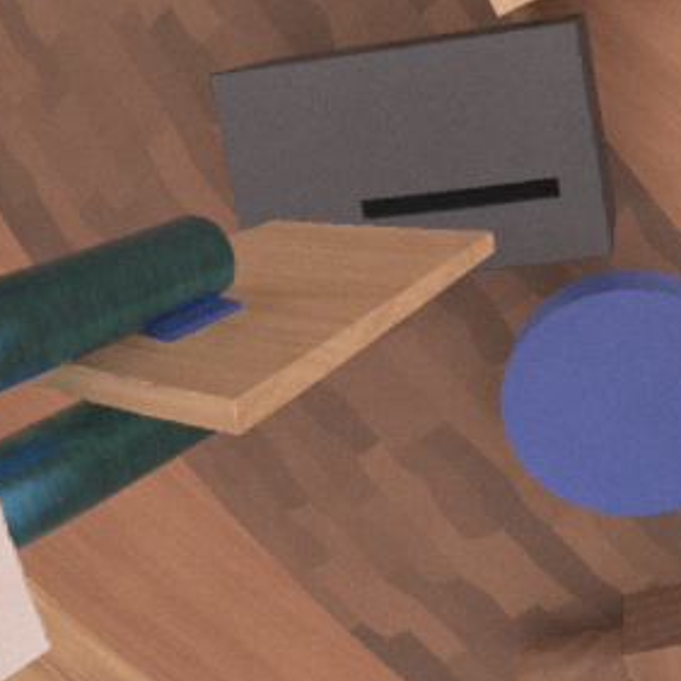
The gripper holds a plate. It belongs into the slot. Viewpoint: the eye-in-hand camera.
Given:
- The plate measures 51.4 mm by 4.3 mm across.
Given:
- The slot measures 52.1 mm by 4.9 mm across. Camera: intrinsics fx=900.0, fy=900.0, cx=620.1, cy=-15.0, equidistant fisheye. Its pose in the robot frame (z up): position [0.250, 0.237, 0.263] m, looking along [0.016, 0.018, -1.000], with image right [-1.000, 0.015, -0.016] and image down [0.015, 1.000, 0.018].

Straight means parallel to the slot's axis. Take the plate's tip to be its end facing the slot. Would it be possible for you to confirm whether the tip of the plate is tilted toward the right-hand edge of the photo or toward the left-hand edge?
It is tilted toward the right-hand edge.
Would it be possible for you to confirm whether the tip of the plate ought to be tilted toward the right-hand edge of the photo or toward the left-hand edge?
It ought to be tilted toward the left-hand edge.
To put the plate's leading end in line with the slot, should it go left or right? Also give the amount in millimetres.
10 mm right
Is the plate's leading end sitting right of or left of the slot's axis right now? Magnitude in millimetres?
10 mm left
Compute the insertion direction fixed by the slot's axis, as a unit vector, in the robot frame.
[0.00, 0.00, -1.00]
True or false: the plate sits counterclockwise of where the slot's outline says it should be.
False.
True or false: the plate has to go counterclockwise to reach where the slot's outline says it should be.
True.
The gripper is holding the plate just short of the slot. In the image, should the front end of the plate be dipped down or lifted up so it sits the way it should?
up
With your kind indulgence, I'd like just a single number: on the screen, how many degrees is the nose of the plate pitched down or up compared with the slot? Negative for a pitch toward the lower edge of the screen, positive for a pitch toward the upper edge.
-5°
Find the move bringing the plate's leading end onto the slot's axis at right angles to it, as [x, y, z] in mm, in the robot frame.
[-9.5, 1.6, 0.0]
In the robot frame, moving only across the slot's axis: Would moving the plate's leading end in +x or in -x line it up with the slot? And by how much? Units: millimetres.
9 mm -x
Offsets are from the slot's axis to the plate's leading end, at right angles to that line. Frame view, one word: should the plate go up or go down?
down
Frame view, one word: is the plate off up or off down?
up
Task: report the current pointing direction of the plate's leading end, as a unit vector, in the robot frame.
[-0.14, 0.08, -0.99]
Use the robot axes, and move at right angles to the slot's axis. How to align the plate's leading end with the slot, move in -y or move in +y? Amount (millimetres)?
2 mm +y
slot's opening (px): [457, 199]
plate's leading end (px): [379, 236]
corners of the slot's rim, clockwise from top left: [359, 201], [556, 177], [559, 196], [363, 219]
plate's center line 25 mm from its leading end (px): [326, 261]
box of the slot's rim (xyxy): [359, 177, 559, 219]
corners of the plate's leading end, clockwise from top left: [276, 219], [493, 231], [494, 251], [277, 238]
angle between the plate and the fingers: 10 degrees
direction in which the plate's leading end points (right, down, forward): [0.16, 0.06, 0.99]
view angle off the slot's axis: 19 degrees
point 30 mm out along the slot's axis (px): [431, 233]
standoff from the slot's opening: 39 mm
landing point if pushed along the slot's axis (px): [420, 192]
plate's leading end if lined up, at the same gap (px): [422, 245]
